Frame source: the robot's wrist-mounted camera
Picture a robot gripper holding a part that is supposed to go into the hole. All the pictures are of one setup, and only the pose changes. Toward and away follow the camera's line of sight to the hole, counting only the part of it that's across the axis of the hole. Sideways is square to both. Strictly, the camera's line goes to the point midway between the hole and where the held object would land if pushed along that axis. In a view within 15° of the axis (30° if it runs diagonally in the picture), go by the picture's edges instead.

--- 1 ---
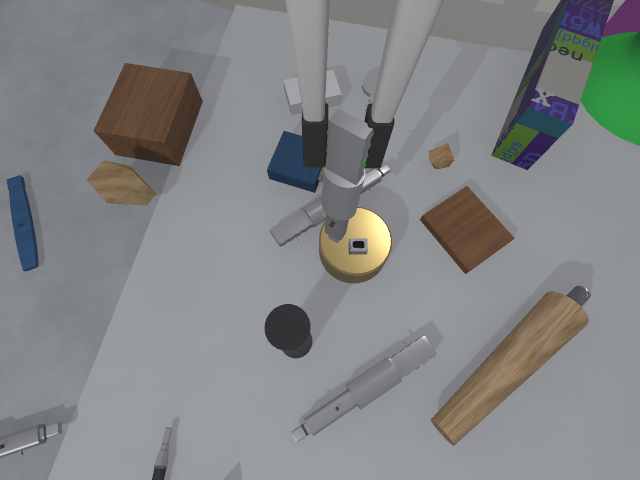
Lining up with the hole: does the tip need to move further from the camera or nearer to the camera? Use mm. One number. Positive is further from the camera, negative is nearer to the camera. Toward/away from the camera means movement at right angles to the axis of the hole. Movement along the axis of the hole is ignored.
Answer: 9.5
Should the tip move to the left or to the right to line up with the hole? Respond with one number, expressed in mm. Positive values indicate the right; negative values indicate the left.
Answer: 14.2
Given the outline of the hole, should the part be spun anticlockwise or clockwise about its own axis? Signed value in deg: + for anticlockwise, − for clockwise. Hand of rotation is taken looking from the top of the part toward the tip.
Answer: 32
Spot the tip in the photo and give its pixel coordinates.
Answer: [334, 238]
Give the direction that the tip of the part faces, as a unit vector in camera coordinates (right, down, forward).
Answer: [-0.02, 0.35, 0.94]

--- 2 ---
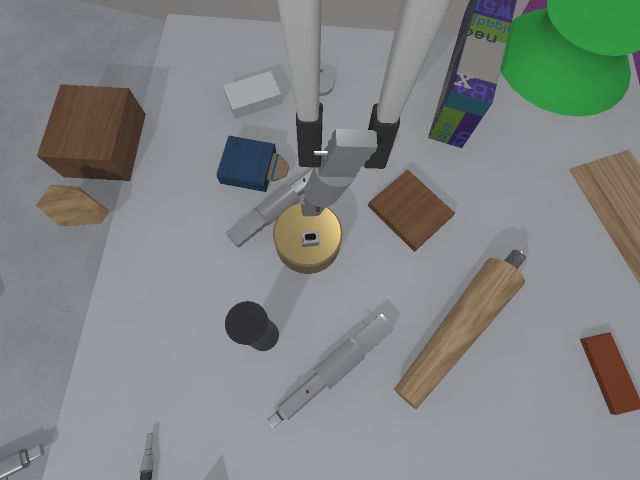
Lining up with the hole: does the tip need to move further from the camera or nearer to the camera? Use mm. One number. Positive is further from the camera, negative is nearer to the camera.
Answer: 1.0
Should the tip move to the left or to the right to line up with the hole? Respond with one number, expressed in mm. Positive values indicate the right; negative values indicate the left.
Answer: 1.1
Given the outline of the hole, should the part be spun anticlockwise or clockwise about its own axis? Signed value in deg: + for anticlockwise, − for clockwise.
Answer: 4
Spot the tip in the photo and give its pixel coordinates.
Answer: [308, 213]
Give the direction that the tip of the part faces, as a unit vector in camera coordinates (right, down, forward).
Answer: [-0.18, 0.17, 0.97]

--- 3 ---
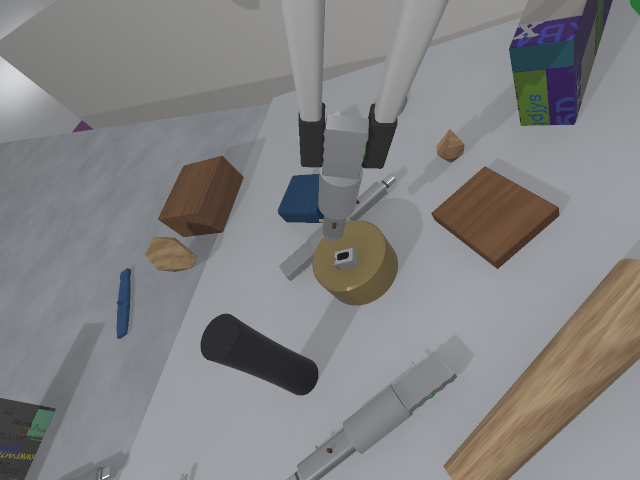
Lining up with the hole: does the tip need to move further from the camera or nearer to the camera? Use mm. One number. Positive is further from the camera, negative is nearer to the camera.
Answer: -3.6
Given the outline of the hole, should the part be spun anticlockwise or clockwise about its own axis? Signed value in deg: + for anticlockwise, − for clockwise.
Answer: 7
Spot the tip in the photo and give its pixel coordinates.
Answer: [332, 238]
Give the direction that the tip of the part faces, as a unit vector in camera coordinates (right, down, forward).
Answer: [-0.02, 0.35, 0.94]

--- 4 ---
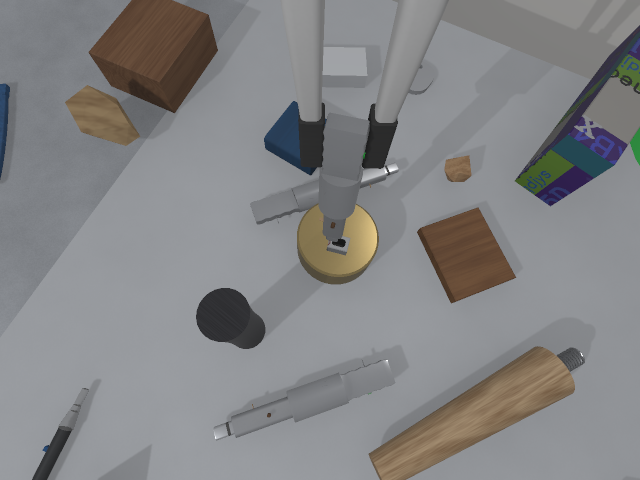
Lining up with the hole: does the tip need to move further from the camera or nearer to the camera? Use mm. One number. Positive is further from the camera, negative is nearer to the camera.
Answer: -0.5
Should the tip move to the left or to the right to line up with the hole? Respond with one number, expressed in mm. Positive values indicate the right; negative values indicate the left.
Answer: 4.0
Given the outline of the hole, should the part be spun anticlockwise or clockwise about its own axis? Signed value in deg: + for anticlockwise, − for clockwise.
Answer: -1
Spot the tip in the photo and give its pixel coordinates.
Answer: [332, 238]
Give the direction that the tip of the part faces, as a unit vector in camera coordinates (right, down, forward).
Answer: [-0.02, 0.35, 0.94]

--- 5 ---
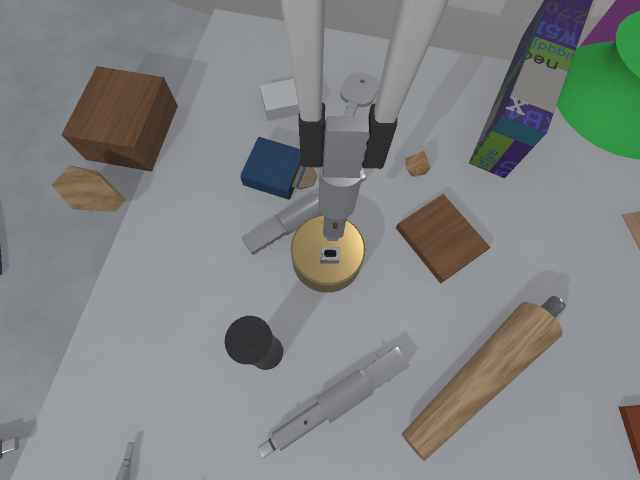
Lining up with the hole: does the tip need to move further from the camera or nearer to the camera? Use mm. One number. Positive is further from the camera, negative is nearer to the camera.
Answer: 0.0
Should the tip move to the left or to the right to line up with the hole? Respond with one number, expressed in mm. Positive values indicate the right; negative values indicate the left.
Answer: 0.0
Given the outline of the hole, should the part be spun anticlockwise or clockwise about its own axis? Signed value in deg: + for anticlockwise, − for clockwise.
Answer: 0
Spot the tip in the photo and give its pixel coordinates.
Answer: [332, 238]
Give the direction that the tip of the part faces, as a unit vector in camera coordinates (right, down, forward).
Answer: [-0.02, 0.35, 0.94]

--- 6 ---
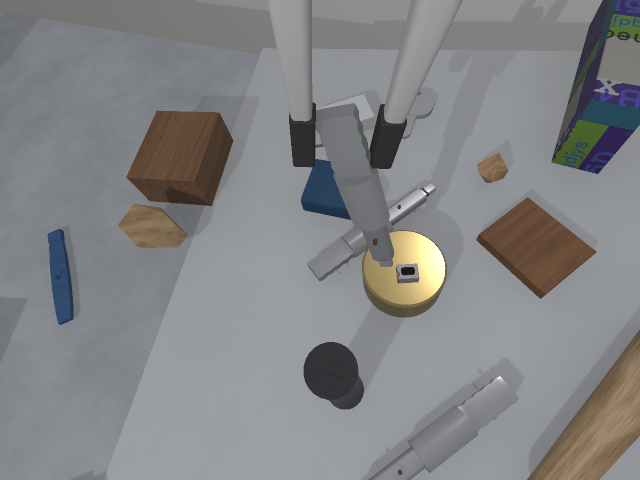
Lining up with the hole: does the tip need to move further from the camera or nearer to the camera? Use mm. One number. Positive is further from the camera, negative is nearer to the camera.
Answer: 2.7
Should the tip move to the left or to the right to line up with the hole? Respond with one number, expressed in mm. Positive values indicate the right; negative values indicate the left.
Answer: 11.1
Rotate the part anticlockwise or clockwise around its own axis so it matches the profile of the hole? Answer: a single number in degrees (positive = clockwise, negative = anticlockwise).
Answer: -6
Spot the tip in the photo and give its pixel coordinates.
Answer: [386, 263]
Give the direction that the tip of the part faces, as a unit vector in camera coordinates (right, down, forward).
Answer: [0.30, 0.53, 0.79]

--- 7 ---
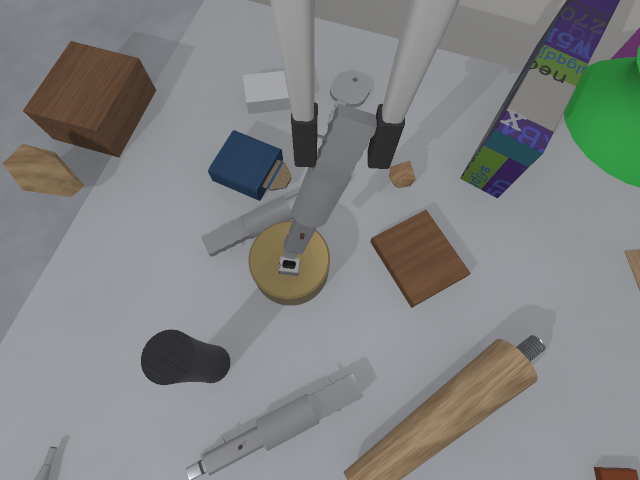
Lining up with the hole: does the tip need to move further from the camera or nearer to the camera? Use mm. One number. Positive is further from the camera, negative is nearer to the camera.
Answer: -0.7
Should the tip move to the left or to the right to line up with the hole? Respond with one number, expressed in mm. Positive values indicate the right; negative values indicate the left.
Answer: -1.2
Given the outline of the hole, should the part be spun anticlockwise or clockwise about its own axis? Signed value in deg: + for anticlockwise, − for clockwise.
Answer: 0
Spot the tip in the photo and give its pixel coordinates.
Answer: [289, 255]
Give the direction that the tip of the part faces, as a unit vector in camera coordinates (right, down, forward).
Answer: [-0.28, 0.48, 0.83]
